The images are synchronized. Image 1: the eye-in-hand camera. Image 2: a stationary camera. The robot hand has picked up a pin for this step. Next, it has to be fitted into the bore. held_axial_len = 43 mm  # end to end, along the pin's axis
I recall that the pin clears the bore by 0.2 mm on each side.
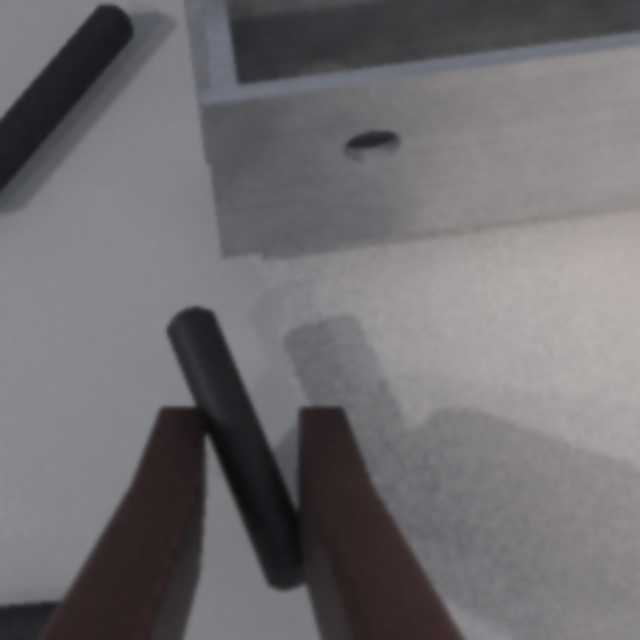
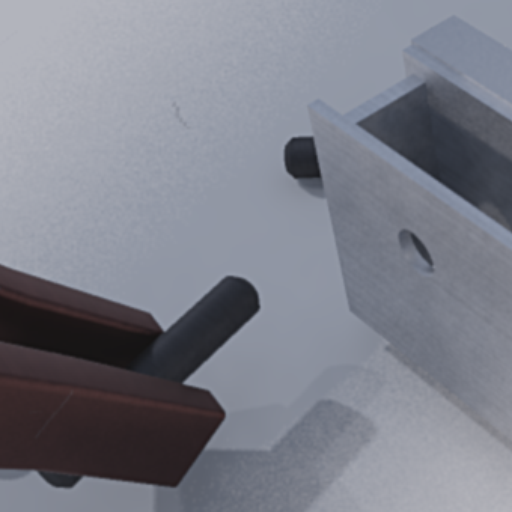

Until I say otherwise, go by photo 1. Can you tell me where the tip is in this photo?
[187, 315]

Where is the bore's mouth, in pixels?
[372, 146]

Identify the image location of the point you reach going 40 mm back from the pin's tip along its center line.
[288, 562]

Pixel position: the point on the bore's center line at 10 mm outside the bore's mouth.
[383, 210]

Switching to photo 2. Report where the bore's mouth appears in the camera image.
[416, 253]

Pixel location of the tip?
[246, 289]

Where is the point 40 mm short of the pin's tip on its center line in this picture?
[63, 459]

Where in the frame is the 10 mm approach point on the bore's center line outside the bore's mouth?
[362, 288]

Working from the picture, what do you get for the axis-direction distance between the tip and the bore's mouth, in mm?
14 mm

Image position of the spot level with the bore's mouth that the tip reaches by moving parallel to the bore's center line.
[316, 245]

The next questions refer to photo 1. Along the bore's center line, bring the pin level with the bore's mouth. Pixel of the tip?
[177, 232]

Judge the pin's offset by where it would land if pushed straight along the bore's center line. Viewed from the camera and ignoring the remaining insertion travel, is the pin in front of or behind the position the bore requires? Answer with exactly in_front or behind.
behind

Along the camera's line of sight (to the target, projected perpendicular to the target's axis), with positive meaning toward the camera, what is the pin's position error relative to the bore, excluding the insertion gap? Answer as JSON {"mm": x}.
{"mm": -15}

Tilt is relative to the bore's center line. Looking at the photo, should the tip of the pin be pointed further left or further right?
It should be pointed further right.

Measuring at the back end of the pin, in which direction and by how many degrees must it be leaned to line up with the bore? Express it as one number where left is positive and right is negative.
+14°
